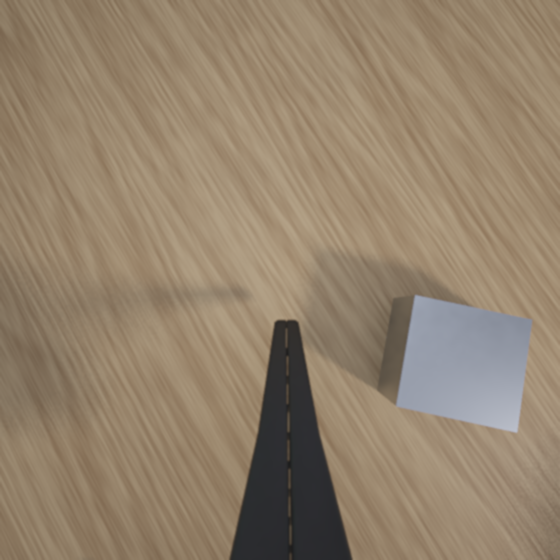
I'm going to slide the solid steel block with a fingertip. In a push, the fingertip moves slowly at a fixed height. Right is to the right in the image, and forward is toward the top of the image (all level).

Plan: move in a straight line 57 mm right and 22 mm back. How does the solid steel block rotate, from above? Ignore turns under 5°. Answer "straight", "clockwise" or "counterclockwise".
counterclockwise

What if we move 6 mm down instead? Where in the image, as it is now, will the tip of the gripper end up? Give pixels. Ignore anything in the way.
(286, 322)

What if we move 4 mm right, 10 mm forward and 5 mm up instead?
(296, 298)

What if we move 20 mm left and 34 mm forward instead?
(239, 242)

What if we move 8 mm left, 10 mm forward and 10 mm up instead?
(266, 298)

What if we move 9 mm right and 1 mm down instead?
(307, 323)
